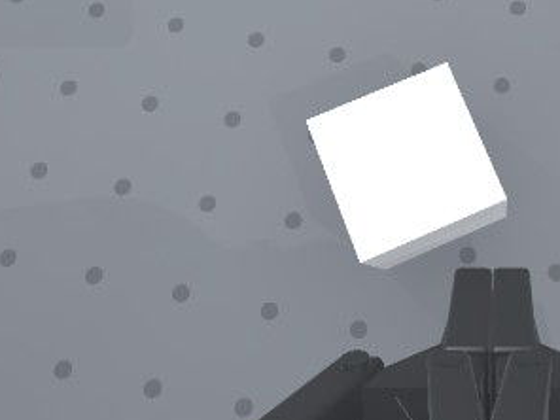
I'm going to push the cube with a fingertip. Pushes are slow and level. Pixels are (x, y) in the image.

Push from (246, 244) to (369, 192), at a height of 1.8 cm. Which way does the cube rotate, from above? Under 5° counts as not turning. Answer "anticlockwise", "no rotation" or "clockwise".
no rotation
